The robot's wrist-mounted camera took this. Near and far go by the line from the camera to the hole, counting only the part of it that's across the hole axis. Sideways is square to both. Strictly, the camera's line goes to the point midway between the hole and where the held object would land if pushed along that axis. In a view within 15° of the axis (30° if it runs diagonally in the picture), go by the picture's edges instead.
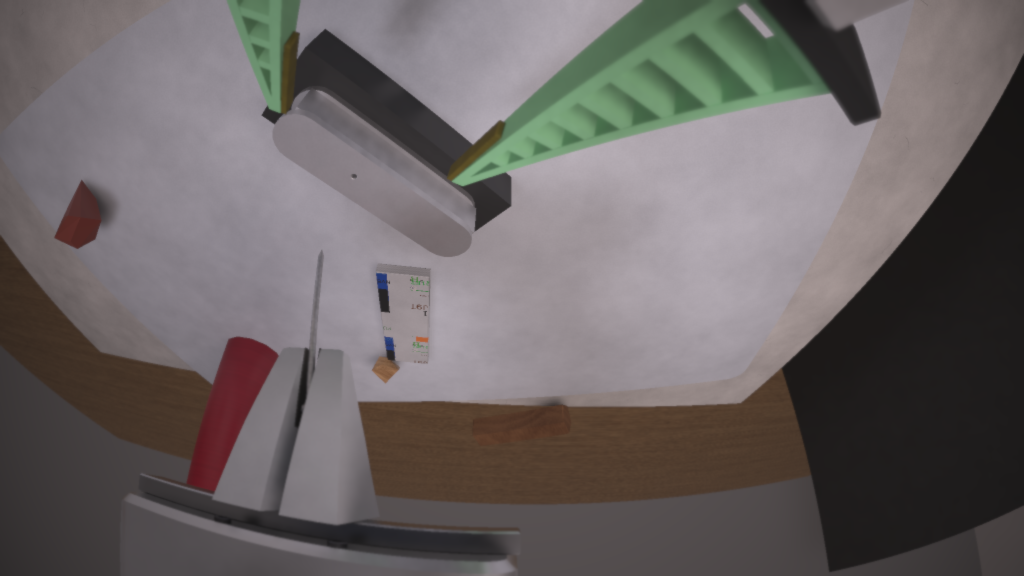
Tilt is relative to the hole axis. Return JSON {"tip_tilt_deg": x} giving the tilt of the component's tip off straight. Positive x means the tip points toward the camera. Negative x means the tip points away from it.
{"tip_tilt_deg": -7}
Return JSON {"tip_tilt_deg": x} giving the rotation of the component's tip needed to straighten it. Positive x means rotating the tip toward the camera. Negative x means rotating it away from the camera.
{"tip_tilt_deg": 7}
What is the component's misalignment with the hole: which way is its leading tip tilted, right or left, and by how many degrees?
Left, 10 degrees
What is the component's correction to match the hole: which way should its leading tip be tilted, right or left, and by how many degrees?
Right, 10 degrees
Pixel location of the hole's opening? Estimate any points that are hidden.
(353,176)
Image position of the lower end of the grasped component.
(321,249)
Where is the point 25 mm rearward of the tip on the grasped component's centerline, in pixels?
(315,305)
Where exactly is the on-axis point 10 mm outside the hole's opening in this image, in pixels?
(347,191)
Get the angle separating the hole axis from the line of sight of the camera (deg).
41
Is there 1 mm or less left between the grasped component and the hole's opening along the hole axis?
no
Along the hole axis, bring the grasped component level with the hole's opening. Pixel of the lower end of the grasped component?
(351,176)
